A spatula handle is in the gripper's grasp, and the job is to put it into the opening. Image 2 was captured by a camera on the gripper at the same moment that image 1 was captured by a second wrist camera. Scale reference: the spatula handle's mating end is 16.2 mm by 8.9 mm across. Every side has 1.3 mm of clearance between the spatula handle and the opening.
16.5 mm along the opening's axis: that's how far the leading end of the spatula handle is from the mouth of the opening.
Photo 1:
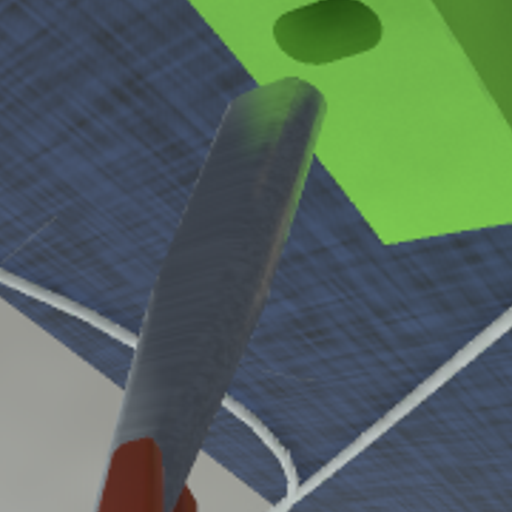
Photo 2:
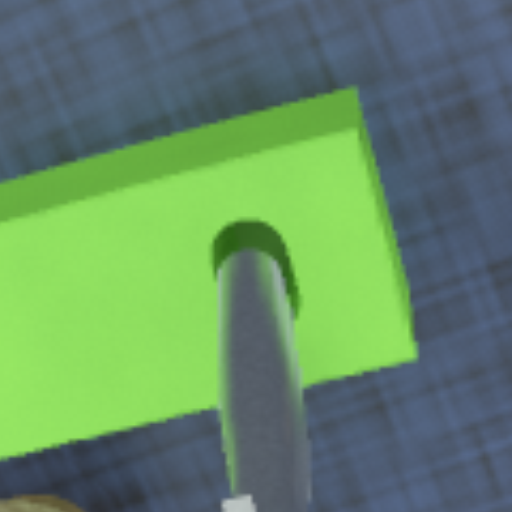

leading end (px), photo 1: (281, 95)
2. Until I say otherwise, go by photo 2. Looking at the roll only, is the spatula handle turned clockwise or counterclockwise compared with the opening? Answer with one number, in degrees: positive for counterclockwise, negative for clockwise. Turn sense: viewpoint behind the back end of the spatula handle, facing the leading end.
-1
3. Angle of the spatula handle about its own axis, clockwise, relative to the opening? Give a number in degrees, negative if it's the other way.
1
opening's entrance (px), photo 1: (326, 31)
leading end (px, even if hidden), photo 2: (255, 293)
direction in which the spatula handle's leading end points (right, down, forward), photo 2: [0.02, -0.49, 0.87]
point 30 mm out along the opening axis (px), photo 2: (243, 342)
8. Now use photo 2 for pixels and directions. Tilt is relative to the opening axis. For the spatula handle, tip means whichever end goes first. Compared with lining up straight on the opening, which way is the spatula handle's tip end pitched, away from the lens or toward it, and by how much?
Toward the lens, 4°
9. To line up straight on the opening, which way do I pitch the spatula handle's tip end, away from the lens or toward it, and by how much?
Away from the lens, 4°
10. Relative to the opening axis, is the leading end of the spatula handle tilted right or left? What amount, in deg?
5 degrees left
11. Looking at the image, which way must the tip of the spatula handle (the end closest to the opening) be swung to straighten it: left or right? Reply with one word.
right
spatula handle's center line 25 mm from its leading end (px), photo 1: (241, 204)
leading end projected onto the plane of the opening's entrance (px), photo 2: (261, 261)
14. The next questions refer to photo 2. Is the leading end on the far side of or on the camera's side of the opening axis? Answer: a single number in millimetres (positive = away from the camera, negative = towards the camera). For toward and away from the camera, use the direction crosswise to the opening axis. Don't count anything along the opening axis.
-2.9
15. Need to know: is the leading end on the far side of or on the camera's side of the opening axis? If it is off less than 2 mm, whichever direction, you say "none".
camera's side
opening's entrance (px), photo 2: (255, 279)
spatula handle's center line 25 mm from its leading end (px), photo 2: (260, 366)
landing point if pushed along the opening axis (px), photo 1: (309, 28)
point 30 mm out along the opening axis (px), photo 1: (276, 160)
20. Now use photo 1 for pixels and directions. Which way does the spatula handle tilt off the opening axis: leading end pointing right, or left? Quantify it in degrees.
1 degree left
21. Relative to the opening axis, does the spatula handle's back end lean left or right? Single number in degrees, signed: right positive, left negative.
1
